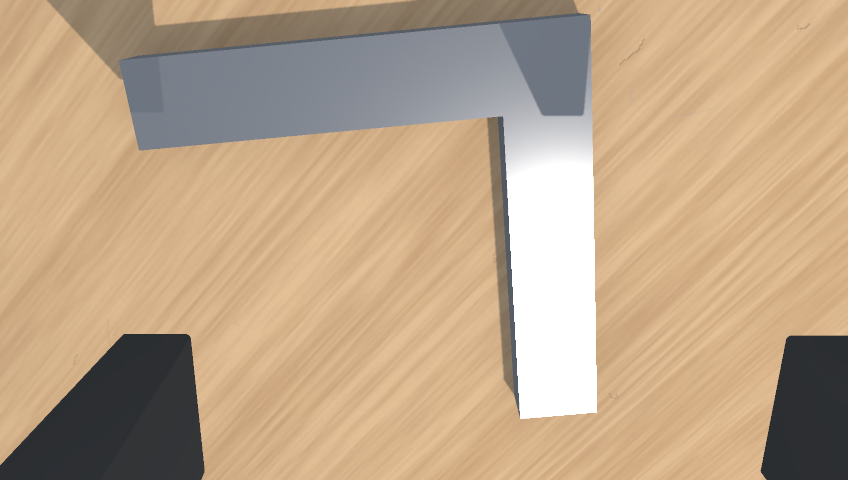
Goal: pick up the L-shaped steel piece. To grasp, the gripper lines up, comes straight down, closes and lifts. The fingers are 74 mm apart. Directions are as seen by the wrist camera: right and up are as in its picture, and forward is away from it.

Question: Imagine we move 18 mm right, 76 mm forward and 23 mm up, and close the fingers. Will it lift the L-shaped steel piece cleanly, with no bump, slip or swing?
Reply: Yes
